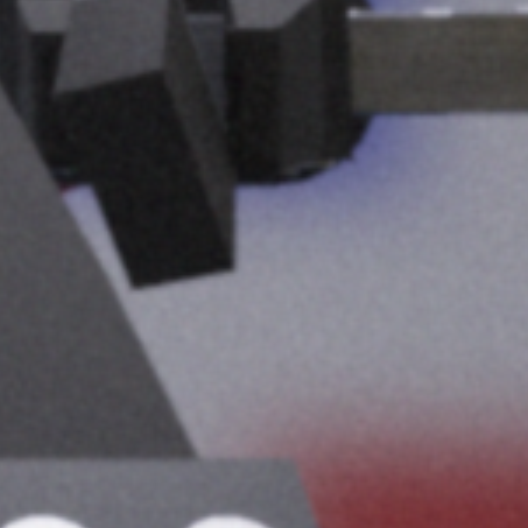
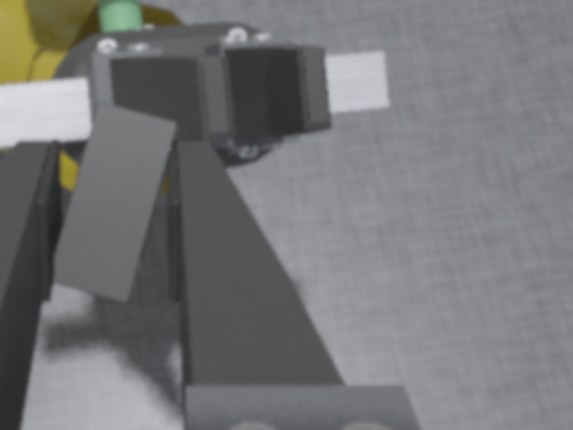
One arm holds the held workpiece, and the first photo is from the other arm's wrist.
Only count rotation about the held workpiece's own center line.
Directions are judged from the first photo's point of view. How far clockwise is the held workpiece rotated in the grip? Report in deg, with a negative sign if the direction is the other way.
-15.6
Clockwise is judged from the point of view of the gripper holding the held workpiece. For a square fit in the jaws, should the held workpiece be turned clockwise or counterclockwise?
Counterclockwise
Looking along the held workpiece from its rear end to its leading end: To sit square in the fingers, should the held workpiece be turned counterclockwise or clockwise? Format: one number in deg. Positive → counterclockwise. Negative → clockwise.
15.6
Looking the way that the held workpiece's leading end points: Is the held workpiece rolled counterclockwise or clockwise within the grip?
Clockwise
